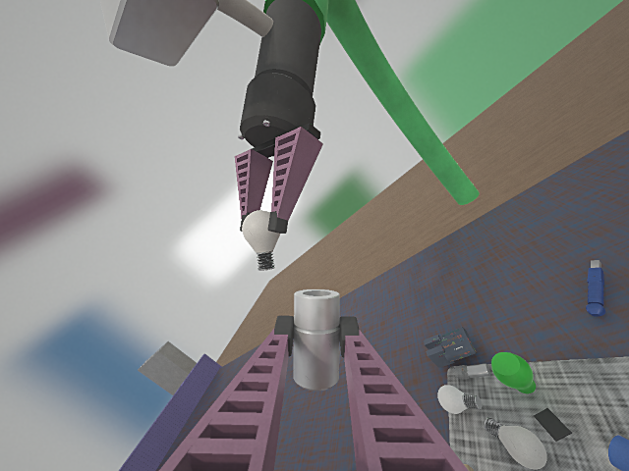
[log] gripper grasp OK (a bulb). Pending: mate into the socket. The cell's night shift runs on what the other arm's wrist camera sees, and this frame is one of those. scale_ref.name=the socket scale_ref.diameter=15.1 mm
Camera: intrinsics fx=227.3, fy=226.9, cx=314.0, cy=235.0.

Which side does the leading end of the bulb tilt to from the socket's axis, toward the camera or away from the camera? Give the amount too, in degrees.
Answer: Away, 4°

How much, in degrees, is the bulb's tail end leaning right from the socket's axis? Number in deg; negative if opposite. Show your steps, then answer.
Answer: Leading end at [266, 269]
30 mm back along its center line: [262, 231]
If it were straight, that would be at [267, 231]
The difference has a component of 5.1 px left
At about 1.29 px/mm, that's 5.1 / 1.29 = 4.0 mm
Its tail end leans asin(4.0 / 30) = 8° that way, so its leading end points right
Answer: -8
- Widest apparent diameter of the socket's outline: 29 px
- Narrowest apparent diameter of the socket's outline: 6 px
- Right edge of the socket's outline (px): [331, 293]
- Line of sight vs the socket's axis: 79°
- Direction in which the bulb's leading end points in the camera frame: [0.11, 0.99, 0.03]
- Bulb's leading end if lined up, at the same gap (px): [317, 279]
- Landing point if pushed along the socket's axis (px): [266, 277]
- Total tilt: 9°
